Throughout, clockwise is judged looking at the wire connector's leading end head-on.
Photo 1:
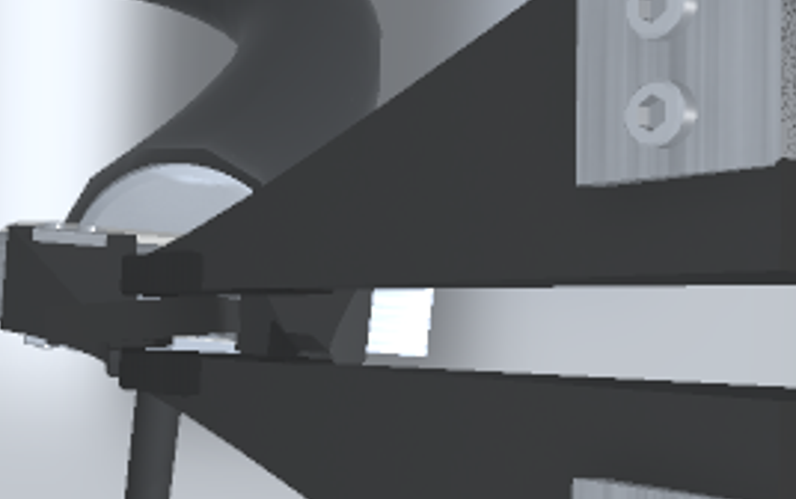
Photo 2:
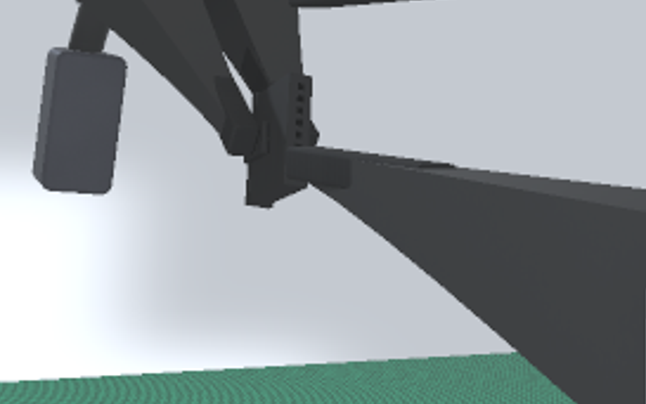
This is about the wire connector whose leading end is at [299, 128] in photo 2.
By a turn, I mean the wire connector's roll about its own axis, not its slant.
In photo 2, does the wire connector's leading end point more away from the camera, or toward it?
Toward
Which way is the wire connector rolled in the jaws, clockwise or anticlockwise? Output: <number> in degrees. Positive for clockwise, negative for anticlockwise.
5.3
